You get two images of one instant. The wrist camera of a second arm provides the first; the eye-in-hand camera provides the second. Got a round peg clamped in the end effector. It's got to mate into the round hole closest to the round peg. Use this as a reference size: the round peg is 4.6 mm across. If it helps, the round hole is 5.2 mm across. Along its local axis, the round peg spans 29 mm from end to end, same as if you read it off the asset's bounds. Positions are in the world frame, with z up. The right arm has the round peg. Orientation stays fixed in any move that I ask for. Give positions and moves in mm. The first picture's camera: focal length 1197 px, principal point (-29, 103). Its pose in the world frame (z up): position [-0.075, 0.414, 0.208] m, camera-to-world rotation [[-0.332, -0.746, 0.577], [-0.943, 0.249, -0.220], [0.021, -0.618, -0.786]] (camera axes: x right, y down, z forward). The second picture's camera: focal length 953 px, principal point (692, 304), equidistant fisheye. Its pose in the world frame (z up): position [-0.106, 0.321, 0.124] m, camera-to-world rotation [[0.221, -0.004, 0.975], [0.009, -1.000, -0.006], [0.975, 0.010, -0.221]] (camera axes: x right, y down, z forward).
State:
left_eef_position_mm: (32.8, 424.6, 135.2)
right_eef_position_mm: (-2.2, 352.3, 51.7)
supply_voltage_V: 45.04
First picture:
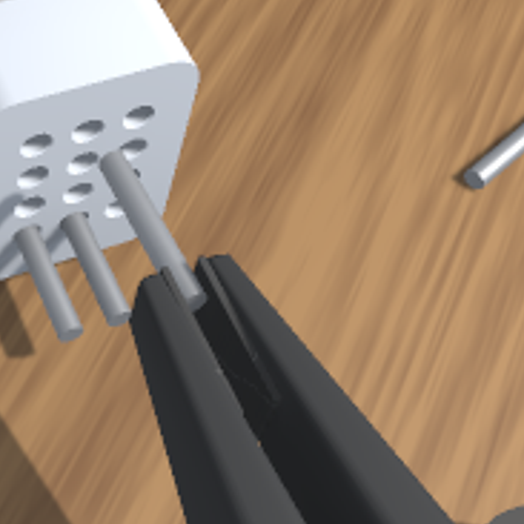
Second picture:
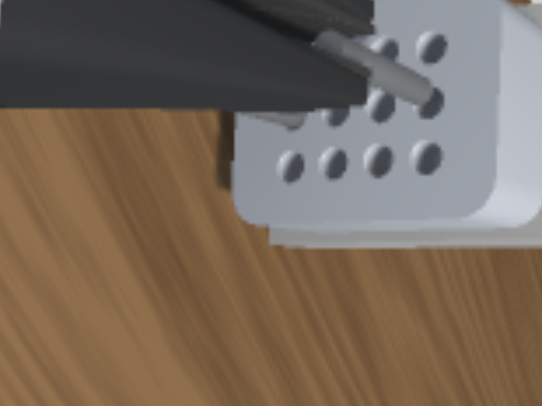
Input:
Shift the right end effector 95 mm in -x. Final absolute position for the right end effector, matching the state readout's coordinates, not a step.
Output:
(-97.2, 352.3, 51.7)
